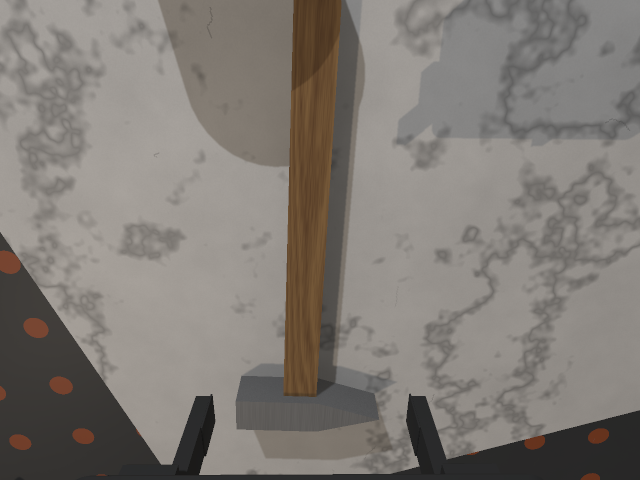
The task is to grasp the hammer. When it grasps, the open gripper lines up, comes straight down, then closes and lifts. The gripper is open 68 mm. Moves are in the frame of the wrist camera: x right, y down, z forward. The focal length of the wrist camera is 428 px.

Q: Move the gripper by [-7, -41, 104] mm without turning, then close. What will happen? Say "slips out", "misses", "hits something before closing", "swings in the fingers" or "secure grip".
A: misses

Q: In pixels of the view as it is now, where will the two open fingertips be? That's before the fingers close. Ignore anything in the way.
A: [246, 270] and [360, 270]

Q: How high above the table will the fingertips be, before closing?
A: 24 mm

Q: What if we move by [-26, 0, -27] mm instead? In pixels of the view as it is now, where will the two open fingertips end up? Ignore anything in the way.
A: [101, 444] and [337, 443]

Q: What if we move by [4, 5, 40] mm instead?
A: [246, 384] and [398, 384]
